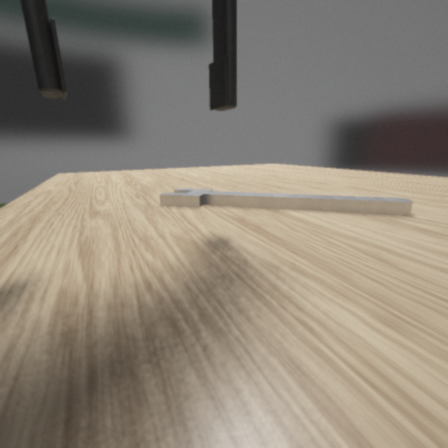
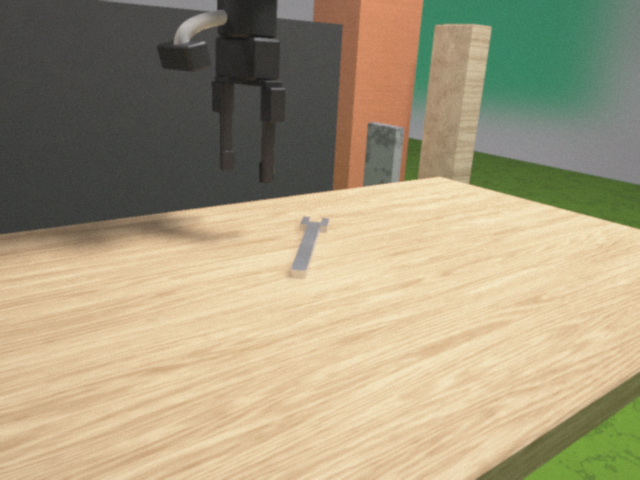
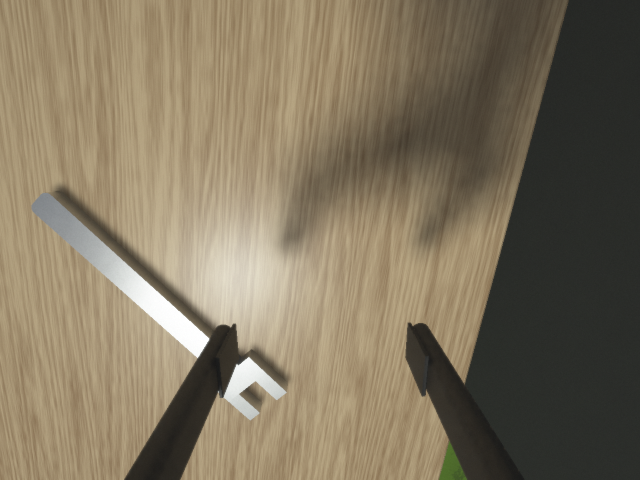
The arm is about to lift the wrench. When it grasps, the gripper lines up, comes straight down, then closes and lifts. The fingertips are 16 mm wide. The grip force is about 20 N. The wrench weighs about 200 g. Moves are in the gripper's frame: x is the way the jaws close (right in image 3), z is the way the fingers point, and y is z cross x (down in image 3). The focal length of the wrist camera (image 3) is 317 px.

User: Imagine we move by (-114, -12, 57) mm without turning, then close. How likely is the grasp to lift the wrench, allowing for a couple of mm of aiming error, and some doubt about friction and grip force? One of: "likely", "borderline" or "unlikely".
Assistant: likely

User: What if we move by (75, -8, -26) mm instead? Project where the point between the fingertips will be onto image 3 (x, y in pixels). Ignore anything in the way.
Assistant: (558, 361)

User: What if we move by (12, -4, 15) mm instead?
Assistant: (348, 313)
